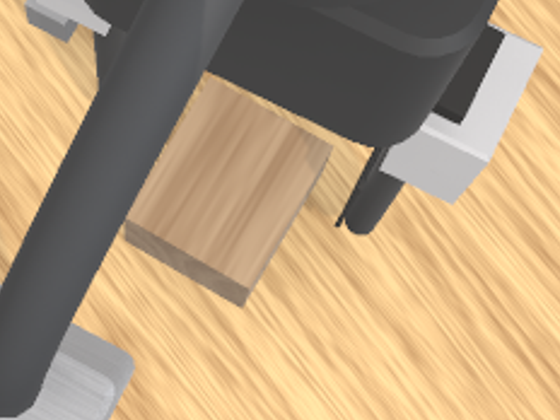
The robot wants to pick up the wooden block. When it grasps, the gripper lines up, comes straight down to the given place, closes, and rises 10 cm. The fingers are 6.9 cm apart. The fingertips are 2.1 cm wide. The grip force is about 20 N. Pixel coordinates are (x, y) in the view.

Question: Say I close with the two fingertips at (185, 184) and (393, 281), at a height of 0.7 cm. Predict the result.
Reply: A finger hits the wooden block on the way in.
